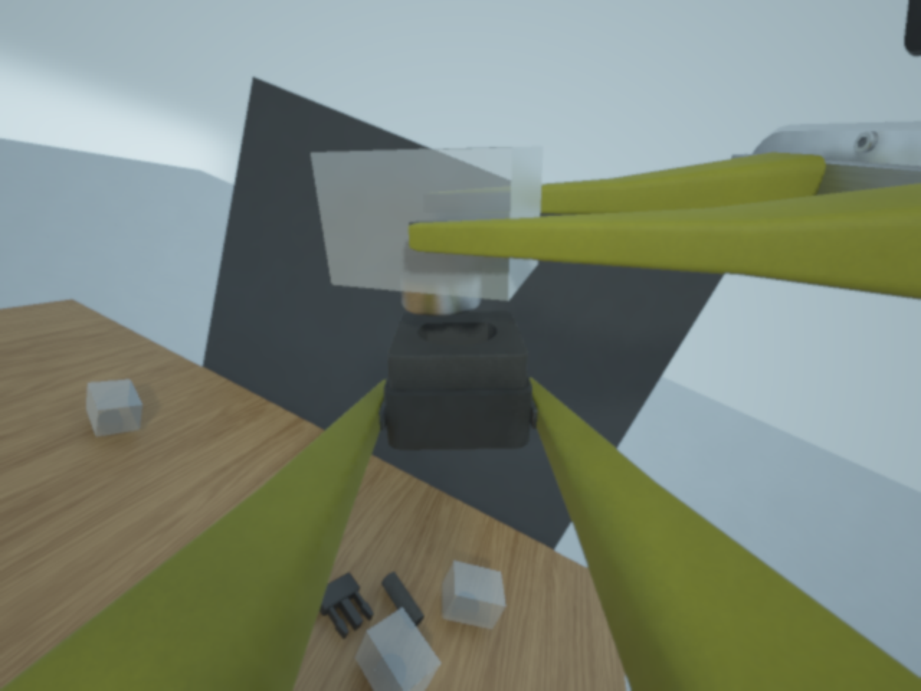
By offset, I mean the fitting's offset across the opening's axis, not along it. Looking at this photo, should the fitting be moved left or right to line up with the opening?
It should be moved right.
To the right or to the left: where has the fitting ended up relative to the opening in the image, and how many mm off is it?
To the left, 3.7 mm
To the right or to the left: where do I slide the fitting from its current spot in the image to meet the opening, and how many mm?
To the right, 3.7 mm
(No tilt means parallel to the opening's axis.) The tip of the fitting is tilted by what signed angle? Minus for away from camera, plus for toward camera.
-2°
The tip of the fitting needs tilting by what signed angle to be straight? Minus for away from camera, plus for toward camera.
+2°
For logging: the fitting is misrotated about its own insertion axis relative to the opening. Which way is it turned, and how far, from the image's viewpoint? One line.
clockwise 21 degrees
